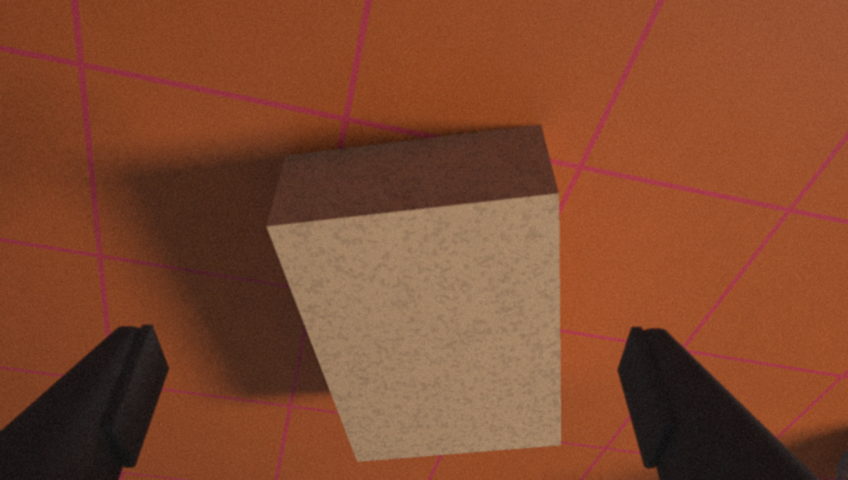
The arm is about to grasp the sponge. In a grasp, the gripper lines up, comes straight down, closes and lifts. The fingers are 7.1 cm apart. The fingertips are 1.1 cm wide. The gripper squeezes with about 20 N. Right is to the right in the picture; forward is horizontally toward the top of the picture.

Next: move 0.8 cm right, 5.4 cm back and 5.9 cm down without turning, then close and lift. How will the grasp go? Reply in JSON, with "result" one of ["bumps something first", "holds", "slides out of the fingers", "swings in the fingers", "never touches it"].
{"result": "holds"}

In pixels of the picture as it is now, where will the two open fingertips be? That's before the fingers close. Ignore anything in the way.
[303, 307] and [563, 308]

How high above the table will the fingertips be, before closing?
1.1 cm

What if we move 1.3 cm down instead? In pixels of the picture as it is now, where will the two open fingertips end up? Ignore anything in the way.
[184, 286] and [605, 288]

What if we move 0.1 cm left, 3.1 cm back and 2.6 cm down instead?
[230, 342] and [563, 343]

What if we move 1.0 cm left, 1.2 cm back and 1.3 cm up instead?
[94, 463] and [563, 464]

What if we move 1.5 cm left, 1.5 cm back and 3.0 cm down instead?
[148, 277] and [499, 278]

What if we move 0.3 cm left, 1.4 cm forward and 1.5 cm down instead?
[151, 211] and [602, 214]

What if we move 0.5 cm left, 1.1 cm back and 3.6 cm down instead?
[204, 242] and [549, 244]

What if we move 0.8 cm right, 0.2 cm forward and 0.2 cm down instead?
[217, 326] and [673, 328]

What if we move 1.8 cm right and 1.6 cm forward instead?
[265, 268] and [778, 271]
